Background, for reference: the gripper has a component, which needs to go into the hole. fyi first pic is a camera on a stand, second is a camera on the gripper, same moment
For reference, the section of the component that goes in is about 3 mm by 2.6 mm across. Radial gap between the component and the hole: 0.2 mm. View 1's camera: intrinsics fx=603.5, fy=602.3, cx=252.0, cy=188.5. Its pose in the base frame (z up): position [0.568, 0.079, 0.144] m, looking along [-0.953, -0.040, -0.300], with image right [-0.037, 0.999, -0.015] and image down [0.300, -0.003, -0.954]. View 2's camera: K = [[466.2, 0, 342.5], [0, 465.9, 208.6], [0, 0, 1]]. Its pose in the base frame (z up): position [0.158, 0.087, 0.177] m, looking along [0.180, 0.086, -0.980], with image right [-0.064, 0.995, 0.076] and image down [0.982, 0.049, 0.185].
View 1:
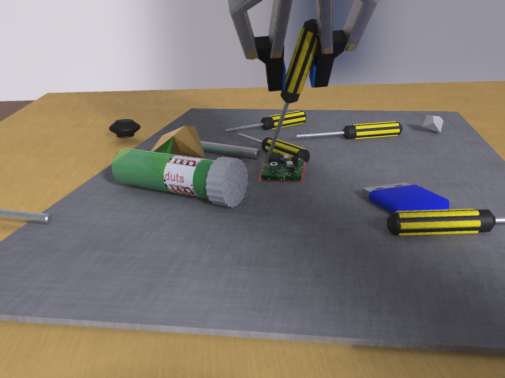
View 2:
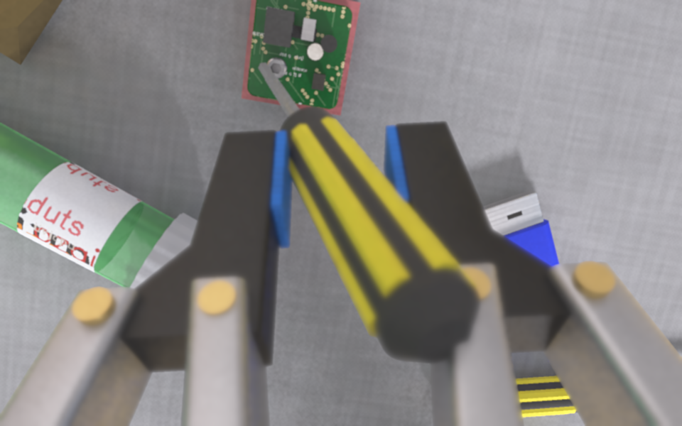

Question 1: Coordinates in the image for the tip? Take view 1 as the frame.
(269, 154)
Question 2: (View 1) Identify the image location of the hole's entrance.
(273, 163)
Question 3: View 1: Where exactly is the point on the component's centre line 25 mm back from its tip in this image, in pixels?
(279, 126)
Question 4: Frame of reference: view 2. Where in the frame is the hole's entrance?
(276, 68)
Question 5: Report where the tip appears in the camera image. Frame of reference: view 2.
(263, 67)
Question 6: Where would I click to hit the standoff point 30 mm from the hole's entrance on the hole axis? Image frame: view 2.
(264, 77)
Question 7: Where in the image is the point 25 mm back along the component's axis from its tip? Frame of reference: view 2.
(282, 96)
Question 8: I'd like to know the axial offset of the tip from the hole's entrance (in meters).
0.007
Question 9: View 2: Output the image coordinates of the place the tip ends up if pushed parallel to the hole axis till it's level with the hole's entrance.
(266, 65)
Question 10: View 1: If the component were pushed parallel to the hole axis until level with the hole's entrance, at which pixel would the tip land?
(269, 163)
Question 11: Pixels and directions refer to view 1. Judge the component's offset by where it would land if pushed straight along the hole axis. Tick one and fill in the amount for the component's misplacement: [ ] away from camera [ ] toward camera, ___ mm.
Away from camera, 1 mm
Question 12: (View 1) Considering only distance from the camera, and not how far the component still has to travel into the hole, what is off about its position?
It is too far from the camera
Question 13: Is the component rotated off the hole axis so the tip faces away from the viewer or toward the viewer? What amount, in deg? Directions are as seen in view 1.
12° away
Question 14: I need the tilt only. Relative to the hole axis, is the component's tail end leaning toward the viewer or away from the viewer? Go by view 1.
Toward
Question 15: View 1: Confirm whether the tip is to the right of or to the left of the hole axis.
Left
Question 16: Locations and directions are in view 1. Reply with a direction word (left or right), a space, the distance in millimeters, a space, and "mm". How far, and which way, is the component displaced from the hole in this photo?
left 3 mm
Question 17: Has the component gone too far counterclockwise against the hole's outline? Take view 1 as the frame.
Yes
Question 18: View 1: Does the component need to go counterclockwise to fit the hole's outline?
No
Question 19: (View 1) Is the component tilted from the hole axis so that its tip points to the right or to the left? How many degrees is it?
17° left
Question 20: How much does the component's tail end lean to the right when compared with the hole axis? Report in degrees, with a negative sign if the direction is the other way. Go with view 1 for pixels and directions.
17
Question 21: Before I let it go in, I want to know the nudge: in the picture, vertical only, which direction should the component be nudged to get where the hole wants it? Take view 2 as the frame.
Down
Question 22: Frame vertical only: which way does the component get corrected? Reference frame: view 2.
Toward the bottom
